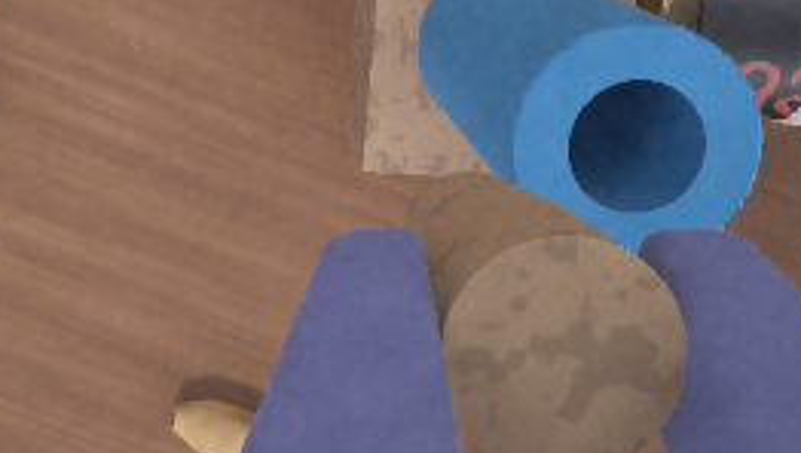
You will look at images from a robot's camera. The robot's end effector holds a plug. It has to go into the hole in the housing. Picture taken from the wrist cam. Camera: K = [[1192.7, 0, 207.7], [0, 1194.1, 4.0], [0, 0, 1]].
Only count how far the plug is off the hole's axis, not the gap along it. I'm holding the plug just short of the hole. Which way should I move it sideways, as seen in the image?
Right.
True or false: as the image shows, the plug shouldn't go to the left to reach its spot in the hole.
True
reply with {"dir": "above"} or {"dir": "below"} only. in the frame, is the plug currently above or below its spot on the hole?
{"dir": "above"}
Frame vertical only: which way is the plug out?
Toward the top
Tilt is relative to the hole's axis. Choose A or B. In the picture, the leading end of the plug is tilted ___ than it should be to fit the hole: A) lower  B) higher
A
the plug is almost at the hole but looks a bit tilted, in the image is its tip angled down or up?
its tip is angled down.
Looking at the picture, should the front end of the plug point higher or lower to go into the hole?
higher
